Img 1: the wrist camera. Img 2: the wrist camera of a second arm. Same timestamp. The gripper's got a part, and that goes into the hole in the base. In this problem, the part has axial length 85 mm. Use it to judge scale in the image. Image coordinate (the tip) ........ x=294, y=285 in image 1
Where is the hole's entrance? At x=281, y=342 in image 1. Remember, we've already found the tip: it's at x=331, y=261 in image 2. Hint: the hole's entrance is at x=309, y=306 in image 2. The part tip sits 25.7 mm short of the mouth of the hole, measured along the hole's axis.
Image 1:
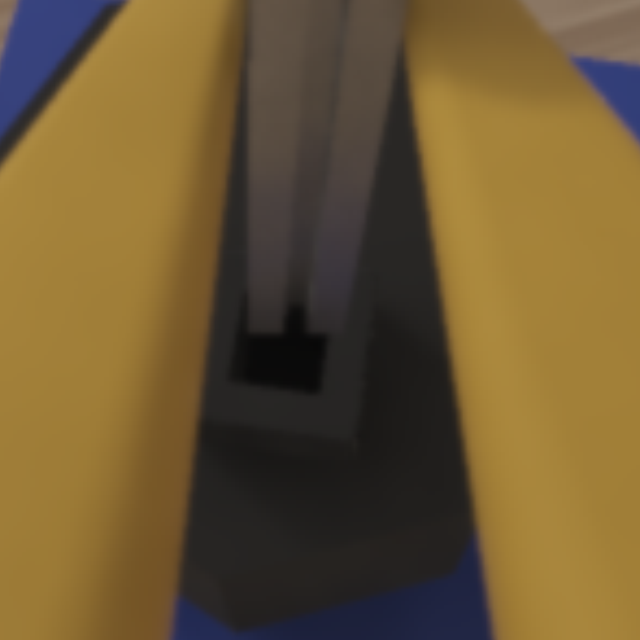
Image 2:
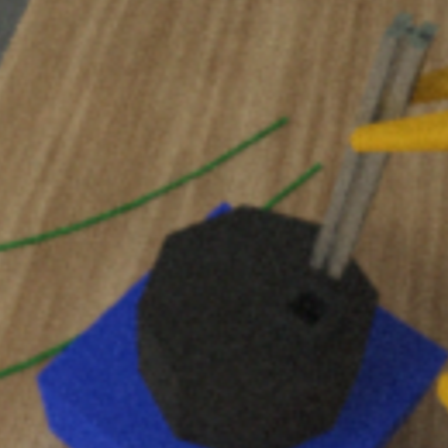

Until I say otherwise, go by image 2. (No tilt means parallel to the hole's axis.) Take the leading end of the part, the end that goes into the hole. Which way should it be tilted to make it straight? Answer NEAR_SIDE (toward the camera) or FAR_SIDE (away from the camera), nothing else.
FAR_SIDE

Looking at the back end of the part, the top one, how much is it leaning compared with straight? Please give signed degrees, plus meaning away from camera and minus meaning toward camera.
+2°

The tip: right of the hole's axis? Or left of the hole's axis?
Right

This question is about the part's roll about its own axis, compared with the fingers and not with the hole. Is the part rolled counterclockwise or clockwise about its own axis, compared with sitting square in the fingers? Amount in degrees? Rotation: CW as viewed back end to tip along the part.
0 degrees

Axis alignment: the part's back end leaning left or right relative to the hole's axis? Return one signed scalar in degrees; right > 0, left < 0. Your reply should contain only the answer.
1

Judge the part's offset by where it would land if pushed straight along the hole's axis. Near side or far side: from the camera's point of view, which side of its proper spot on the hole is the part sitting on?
Far side

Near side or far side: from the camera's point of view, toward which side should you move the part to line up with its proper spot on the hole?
Near side

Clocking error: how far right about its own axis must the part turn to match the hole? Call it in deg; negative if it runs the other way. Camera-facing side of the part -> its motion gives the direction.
-9

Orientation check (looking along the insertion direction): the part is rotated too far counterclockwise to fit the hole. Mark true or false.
True
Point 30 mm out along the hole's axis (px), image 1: x=275, y=252
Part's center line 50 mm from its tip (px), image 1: x=315, y=60
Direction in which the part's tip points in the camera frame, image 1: [-0.04, 0.54, 0.84]
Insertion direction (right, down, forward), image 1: [0.00, 0.54, 0.84]
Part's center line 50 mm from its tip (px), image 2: x=371, y=144
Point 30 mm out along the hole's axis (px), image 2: x=325, y=254
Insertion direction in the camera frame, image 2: [0.00, 0.47, 0.88]
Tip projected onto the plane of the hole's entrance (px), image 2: x=316, y=305
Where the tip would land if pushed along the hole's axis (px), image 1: x=297, y=357

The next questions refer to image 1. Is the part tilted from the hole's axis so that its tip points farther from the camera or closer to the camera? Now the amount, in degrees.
0 degrees
